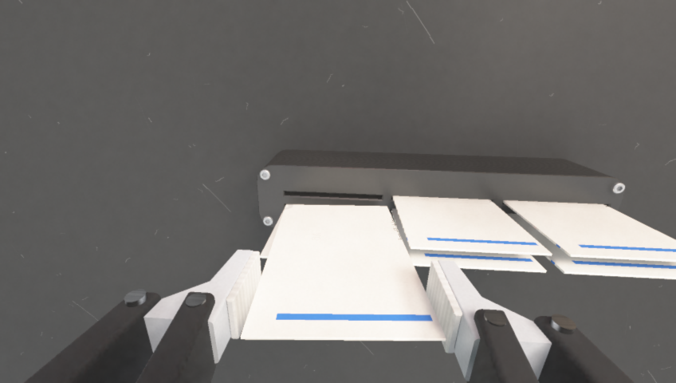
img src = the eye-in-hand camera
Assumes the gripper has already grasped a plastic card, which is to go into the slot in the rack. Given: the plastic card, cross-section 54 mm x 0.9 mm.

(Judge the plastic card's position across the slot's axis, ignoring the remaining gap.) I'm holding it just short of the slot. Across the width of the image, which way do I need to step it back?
To the left.

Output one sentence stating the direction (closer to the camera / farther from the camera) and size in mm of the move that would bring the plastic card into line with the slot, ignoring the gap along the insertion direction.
Move it 2 mm closer to the camera.

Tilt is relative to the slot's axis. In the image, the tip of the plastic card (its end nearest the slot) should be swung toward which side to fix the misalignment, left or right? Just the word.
right

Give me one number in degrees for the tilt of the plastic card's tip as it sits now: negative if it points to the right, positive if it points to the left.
+3.9°

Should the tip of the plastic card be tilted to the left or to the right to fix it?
The tip should be tilted to the right.
